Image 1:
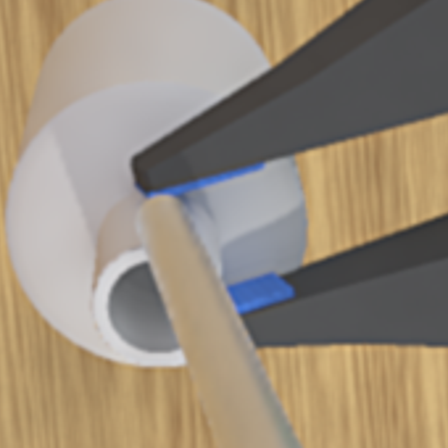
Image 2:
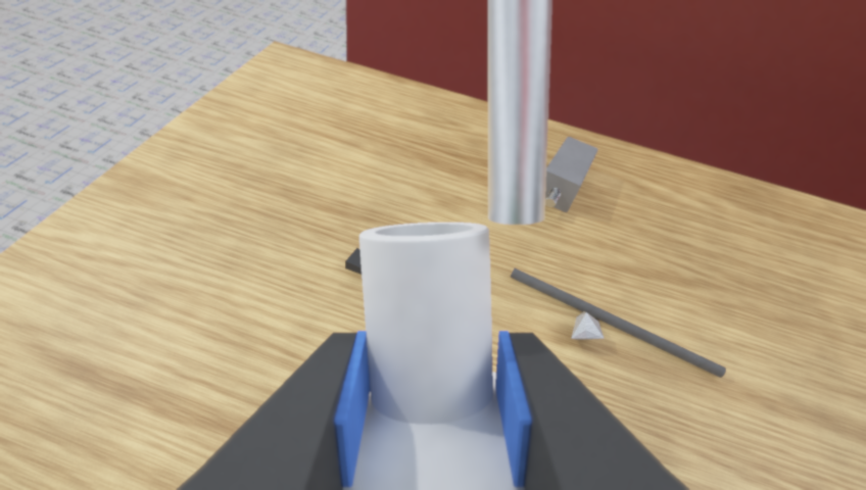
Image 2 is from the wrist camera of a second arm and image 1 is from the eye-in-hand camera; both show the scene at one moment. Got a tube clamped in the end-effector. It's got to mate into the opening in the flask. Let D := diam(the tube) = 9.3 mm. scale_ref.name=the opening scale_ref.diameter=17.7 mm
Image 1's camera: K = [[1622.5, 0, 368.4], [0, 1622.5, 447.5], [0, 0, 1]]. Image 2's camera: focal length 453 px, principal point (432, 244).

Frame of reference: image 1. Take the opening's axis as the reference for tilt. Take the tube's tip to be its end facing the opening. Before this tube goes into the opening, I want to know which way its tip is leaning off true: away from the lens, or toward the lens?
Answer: Away from the lens

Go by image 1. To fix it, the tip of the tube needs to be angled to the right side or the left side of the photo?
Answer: It needs to be angled to the right side.

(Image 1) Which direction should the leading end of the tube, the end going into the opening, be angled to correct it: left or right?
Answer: right

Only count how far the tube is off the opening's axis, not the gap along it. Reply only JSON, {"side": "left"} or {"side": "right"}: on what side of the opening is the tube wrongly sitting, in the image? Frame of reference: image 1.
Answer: {"side": "right"}

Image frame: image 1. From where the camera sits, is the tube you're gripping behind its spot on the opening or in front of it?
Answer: In front

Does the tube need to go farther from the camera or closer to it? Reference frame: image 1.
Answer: Farther from the camera, by 16 mm.
